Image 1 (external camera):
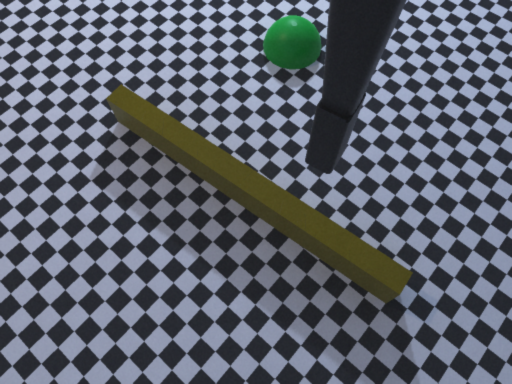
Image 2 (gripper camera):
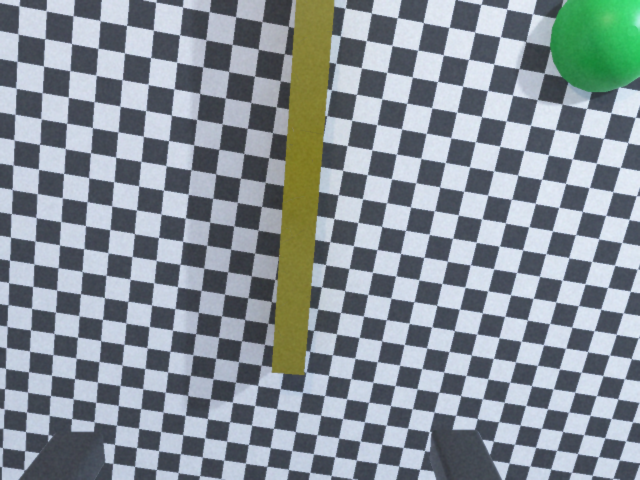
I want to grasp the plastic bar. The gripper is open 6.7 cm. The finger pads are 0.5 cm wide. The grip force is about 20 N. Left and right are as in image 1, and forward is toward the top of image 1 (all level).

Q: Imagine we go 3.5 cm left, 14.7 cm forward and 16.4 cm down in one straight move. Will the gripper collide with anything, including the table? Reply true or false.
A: true
